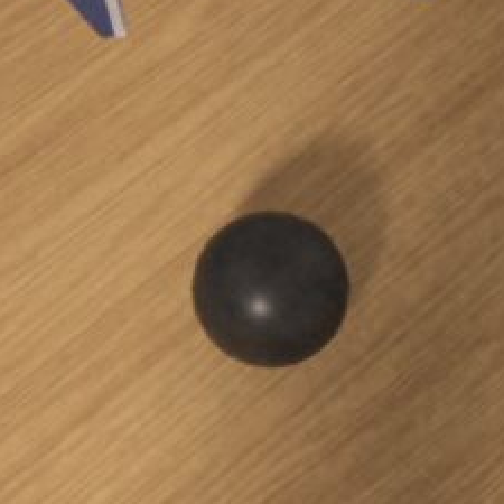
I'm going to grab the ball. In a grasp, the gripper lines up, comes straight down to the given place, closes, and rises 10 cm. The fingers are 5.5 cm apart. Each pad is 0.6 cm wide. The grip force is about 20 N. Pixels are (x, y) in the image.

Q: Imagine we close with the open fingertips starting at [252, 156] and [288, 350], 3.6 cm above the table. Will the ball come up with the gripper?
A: No
